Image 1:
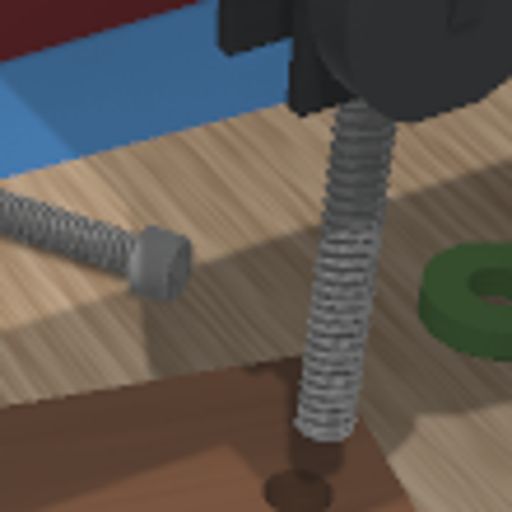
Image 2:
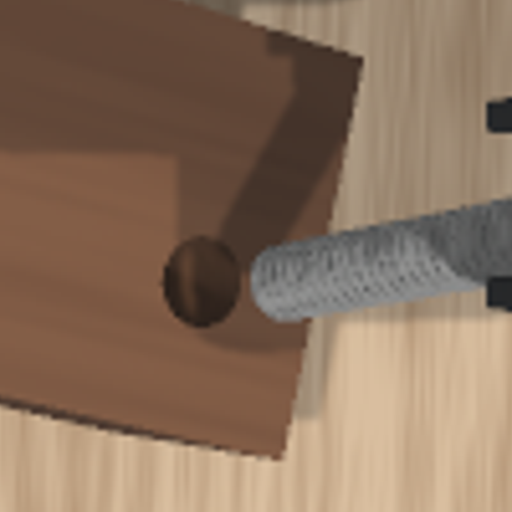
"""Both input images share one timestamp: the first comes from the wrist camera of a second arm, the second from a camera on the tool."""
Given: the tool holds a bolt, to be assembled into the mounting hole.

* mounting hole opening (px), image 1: [298, 492]
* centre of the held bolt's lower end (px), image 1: [324, 427]
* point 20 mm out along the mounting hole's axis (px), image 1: [319, 327]
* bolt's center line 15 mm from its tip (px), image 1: [343, 283]
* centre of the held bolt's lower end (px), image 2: [278, 283]
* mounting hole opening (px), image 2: [202, 282]
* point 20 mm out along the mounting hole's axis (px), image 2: [348, 289]
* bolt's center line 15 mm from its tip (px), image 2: [412, 258]
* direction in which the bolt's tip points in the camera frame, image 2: [-0.49, 0.15, 0.86]
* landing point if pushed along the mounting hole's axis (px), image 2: [227, 281]
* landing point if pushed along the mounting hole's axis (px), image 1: [316, 485]

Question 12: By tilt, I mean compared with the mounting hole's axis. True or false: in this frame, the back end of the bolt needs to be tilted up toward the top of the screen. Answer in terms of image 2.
False

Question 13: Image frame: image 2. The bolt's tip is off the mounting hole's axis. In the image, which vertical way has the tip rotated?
Down

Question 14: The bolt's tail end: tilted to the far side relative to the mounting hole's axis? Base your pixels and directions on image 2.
yes

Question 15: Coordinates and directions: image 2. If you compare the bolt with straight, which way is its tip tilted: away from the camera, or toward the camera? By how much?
Toward the camera, 6.2 degrees

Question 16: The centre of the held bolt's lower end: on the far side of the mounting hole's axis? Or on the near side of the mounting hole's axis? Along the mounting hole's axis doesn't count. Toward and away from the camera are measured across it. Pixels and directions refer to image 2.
far side

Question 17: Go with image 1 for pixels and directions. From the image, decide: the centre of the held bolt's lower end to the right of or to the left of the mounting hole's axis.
right

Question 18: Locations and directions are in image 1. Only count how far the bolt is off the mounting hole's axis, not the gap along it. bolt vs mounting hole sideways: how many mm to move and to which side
1.8 mm, left
